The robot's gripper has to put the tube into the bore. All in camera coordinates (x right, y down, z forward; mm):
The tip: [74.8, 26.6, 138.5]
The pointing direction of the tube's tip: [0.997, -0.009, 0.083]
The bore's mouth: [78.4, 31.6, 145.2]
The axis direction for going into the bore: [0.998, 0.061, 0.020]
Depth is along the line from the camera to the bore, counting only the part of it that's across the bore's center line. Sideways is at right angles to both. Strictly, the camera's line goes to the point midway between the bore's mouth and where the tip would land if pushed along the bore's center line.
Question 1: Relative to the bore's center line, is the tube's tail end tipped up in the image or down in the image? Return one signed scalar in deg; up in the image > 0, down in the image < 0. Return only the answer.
-5

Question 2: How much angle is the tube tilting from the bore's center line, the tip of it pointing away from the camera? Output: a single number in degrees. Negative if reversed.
3

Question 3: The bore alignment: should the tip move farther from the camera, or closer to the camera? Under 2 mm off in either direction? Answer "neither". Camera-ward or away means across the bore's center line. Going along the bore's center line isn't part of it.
Farther

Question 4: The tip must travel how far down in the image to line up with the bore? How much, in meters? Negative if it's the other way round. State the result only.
0.0036
